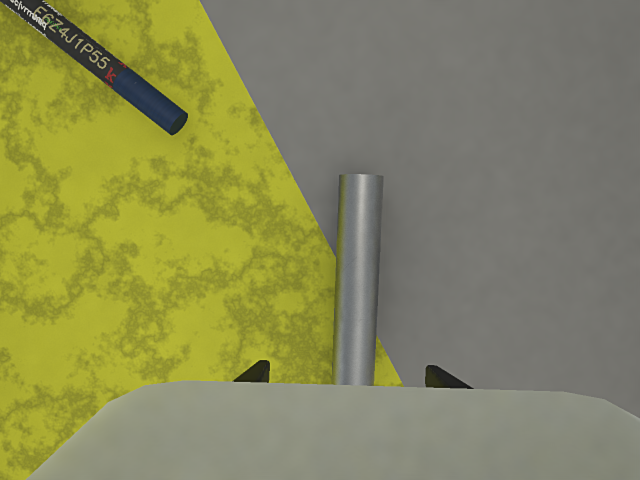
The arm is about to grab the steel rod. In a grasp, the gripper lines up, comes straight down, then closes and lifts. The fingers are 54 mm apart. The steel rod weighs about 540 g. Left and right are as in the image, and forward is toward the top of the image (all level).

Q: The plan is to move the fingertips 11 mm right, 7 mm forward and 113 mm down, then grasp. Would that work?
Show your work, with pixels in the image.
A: Open fingertips: (310, 286) and (399, 288)
Their height above the table: 6 mm
Way in: clear.
The fingers overlap it by 20 mm from their tips.
Width at the pads: 25 mm
Once gripped, the pads press on it head-on.
Weight: about 540 g
Center of mass: (356, 289), 1 mm horizontally from the middle of where it's gripped
The pads can hold that.
Answer: Yes
